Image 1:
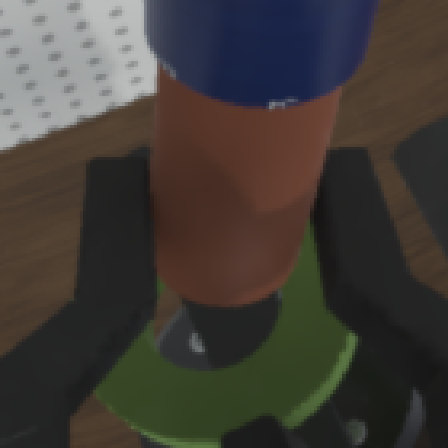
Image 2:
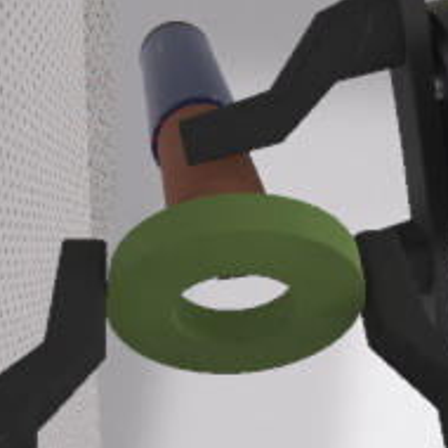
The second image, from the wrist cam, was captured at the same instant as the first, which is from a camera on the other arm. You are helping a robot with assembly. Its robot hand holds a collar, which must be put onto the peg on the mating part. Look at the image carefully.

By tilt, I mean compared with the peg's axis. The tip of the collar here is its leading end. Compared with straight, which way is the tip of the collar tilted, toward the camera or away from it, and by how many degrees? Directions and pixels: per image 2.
Toward the camera, 17°
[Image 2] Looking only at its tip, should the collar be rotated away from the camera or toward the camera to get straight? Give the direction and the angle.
Away from the camera, 17°
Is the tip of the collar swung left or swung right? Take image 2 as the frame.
It's swung right.
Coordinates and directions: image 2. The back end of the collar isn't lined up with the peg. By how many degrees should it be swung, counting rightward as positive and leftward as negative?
+10°
